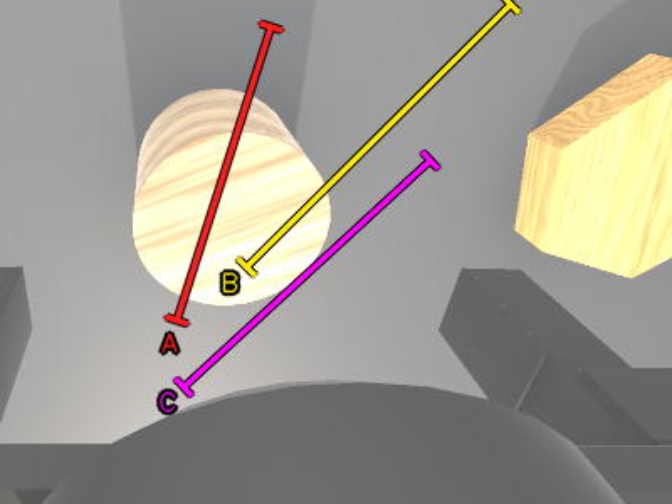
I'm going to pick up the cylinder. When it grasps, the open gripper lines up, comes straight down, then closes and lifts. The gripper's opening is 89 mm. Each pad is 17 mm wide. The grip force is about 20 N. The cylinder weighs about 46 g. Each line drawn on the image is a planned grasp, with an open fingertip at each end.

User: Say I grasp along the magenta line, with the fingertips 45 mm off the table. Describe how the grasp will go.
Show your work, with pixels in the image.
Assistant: Open fingertips: [183, 387] and [430, 160]
Way in: clear.
Between the pads: nothing. They close 5 mm short of it.
Answer: The fingers miss it, and close on air.
